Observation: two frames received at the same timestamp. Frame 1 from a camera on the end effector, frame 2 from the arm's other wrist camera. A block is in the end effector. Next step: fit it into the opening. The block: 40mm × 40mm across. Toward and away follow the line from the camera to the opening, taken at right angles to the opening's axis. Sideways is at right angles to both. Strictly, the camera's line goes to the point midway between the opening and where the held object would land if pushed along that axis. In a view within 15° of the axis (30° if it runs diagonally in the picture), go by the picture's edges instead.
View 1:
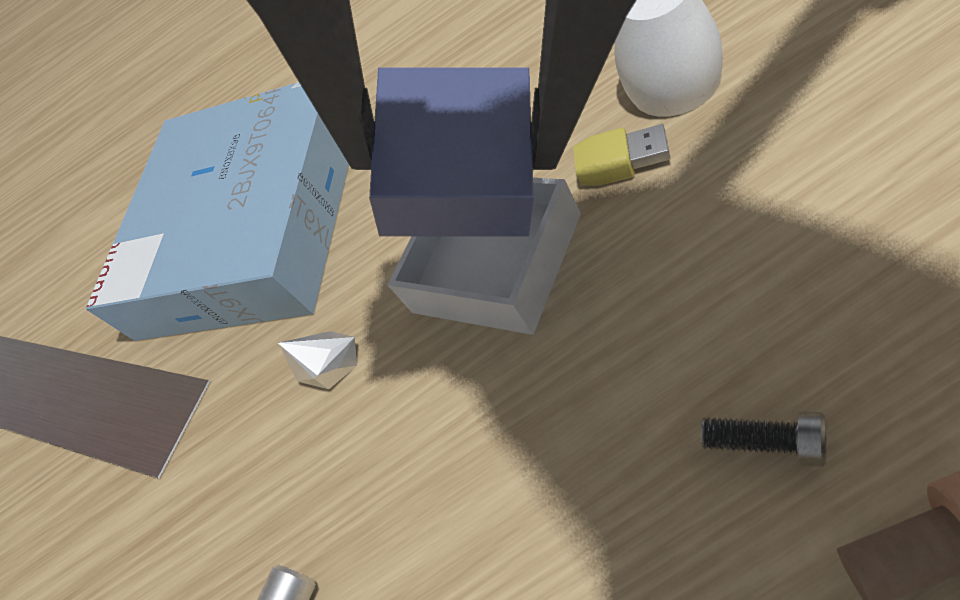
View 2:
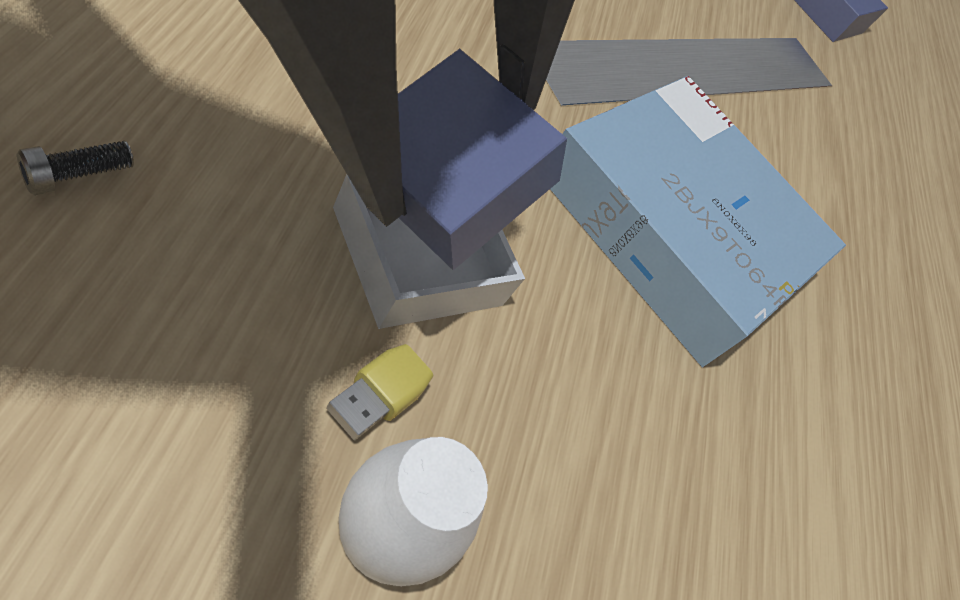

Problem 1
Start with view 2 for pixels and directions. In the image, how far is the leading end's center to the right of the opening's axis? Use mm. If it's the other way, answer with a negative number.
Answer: -2

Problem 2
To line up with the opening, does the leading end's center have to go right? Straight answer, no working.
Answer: yes

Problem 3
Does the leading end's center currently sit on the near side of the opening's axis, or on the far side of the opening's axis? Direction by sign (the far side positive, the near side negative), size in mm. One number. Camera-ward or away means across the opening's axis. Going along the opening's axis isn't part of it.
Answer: -5

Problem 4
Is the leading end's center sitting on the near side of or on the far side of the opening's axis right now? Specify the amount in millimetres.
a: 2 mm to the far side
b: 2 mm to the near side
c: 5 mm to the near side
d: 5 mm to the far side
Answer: c

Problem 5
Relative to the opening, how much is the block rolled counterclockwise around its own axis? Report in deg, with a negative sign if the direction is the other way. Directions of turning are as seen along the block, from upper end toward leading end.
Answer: 21

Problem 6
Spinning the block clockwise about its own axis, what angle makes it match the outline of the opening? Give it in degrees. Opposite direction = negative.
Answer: 21

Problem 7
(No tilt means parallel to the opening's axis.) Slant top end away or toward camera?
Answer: away

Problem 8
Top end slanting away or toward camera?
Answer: toward

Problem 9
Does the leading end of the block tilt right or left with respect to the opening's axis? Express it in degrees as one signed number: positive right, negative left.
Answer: 17
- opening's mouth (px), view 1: [475, 232]
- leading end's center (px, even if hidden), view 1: [455, 173]
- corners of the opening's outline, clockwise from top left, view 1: [445, 177], [556, 184], [509, 298], [395, 280]
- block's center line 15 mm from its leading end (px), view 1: [453, 142]
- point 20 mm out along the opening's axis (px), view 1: [448, 192]
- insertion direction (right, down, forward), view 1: [0.38, 0.51, 0.77]
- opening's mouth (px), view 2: [437, 226]
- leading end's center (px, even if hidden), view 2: [457, 179]
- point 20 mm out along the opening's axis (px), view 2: [461, 187]
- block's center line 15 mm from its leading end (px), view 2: [455, 147]
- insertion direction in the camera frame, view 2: [-0.39, 0.50, 0.78]
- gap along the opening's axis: 27 mm
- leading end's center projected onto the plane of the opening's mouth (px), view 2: [425, 233]
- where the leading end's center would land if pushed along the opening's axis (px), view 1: [490, 229]

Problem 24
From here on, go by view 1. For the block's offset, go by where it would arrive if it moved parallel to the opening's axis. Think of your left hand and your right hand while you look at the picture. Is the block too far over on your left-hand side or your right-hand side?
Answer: It's too far over on the right-hand side.

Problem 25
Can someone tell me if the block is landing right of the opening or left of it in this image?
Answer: It's landing right of it.
